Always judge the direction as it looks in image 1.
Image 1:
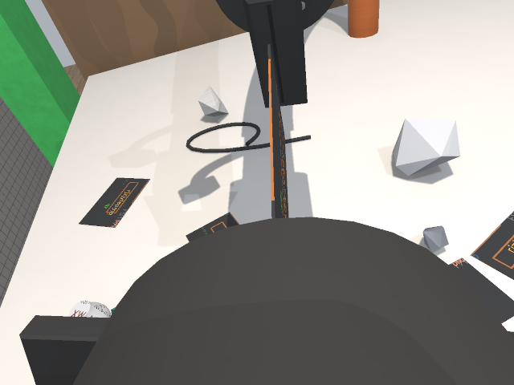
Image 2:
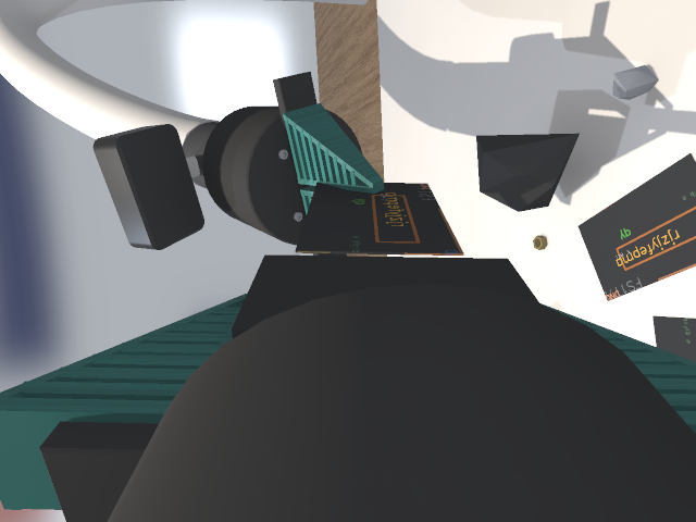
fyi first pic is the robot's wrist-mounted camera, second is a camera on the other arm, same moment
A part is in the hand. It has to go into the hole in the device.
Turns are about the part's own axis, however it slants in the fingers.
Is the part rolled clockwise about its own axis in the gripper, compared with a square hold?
no
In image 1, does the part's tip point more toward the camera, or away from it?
away
